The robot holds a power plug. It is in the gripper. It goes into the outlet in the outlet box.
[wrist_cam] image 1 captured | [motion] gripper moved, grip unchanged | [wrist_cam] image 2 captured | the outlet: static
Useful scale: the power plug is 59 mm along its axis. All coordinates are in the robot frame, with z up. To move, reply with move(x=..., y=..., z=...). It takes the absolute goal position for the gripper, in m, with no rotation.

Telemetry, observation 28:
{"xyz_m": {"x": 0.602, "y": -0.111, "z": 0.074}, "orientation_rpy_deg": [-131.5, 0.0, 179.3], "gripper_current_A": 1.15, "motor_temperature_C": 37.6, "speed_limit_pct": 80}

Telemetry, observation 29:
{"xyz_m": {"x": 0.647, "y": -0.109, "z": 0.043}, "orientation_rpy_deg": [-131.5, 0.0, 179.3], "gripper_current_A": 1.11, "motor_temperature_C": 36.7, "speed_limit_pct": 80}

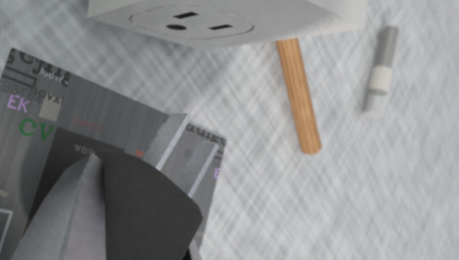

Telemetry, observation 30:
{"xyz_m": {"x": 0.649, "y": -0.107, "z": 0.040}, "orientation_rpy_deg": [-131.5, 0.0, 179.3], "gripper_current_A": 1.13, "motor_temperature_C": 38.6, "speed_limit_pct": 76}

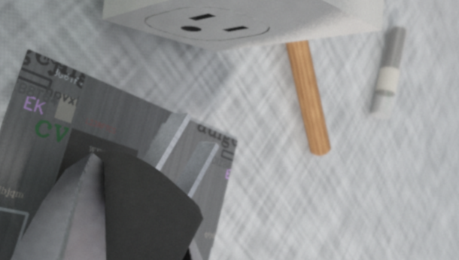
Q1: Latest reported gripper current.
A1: 1.13 A
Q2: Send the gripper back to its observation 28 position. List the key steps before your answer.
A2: Now at {"x": 0.649, "y": -0.107, "z": 0.040}
Move by {"x": -0.047, "y": -0.004, "z": 0.034}
x: 0.649 - 0.047 = 0.602
y: -0.107 - 0.004 = -0.111
z: 0.040 + 0.034 = 0.074
=> move(x=0.602, y=-0.111, z=0.074)
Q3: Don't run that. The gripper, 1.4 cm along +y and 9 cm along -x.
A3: move(x=0.559, y=-0.093, z=0.040)
